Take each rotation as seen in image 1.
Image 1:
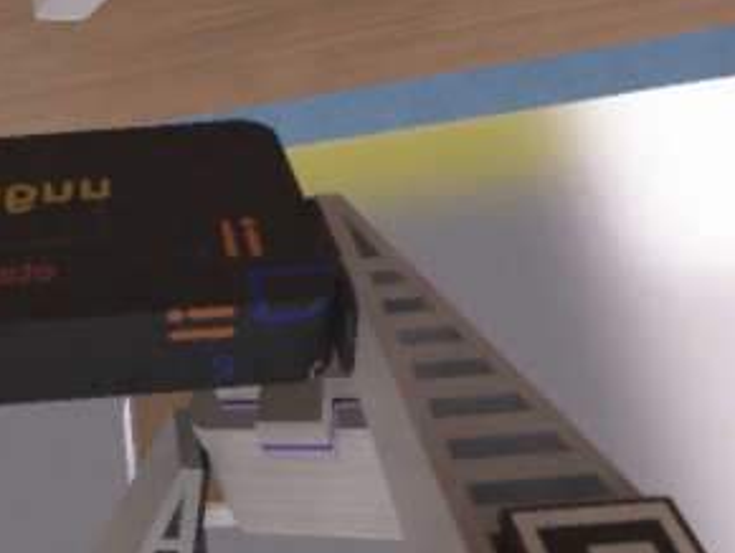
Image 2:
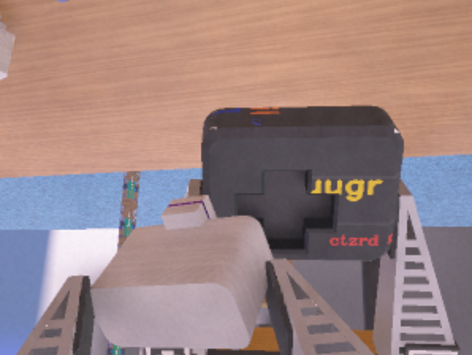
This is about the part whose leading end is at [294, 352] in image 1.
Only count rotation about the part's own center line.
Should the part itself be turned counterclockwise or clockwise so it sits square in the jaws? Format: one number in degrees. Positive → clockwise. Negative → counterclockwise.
-19
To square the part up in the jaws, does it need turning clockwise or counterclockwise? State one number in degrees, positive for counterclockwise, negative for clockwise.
19
